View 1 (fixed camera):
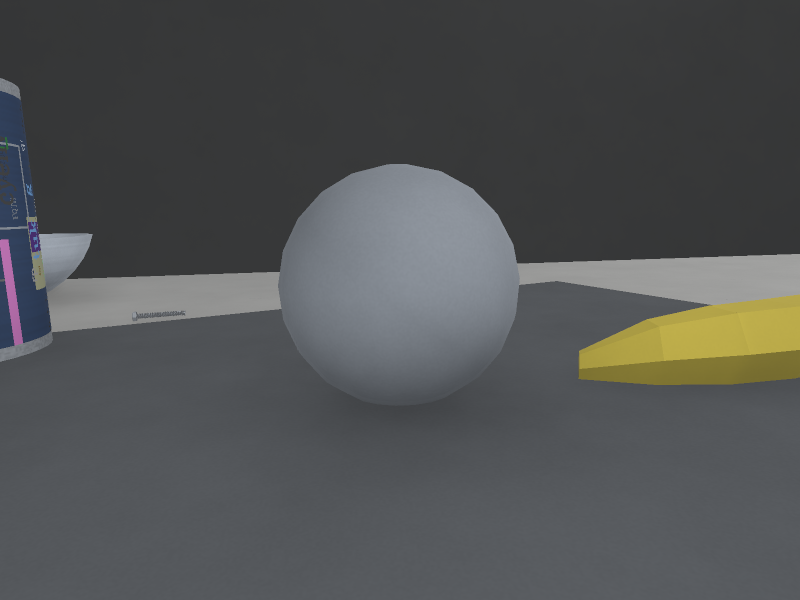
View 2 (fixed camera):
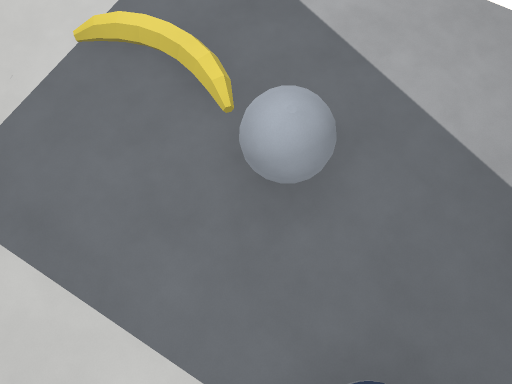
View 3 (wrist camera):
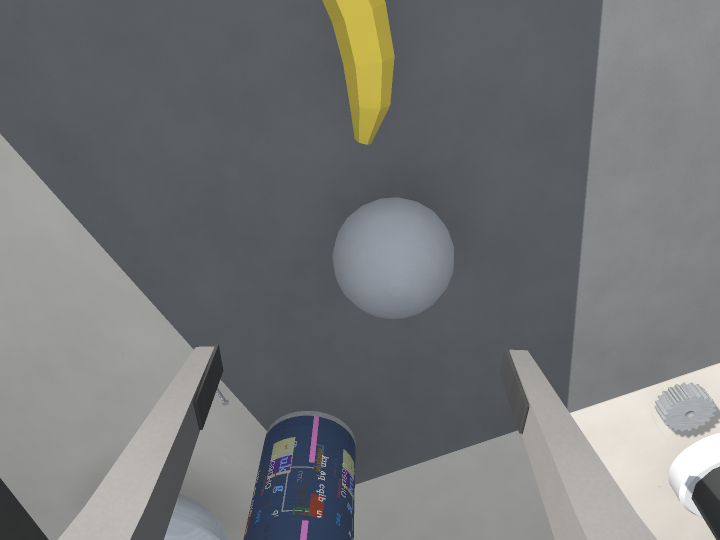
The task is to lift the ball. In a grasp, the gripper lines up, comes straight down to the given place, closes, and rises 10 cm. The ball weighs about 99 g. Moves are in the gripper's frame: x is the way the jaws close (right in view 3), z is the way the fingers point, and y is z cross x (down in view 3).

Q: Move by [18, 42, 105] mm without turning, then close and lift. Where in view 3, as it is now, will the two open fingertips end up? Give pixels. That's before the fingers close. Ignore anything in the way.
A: [316, 284] and [476, 286]

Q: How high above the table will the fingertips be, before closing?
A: 65 mm

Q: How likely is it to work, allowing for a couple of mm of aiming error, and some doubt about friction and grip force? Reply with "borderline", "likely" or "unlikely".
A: unlikely

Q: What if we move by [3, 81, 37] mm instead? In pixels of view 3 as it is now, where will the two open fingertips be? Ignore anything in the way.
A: [273, 443] and [461, 445]

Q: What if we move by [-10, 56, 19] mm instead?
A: [226, 436] and [441, 439]

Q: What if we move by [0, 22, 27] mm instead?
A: [247, 353] and [475, 355]

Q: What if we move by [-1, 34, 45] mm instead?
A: [256, 348] and [460, 350]

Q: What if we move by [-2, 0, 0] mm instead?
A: [213, 357] and [493, 360]

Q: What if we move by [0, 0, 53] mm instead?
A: [255, 265] and [469, 267]

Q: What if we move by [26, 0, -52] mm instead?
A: [286, 527] and [688, 532]

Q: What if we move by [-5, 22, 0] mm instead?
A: [213, 411] and [474, 413]
